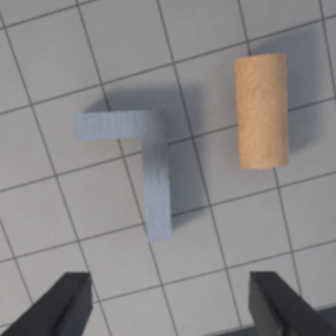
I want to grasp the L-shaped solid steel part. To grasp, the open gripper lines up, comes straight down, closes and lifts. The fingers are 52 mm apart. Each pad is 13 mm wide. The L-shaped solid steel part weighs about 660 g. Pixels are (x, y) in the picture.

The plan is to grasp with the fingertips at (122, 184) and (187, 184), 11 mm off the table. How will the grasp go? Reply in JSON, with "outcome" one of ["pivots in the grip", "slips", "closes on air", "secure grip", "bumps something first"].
{"outcome": "secure grip"}
